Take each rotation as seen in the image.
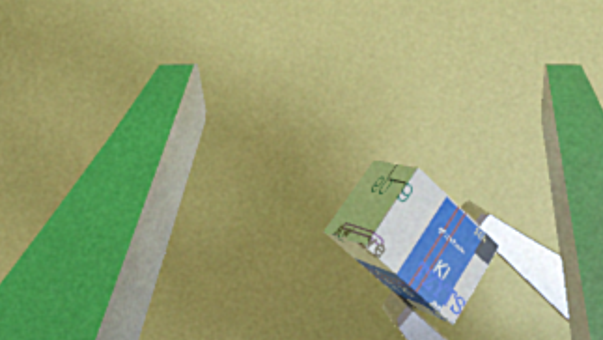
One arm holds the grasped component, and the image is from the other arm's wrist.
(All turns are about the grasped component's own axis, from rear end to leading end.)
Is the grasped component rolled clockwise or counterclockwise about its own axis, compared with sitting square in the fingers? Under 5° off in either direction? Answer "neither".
counterclockwise

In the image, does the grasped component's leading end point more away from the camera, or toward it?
toward

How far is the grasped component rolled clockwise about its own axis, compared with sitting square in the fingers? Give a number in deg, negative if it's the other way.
-12.7
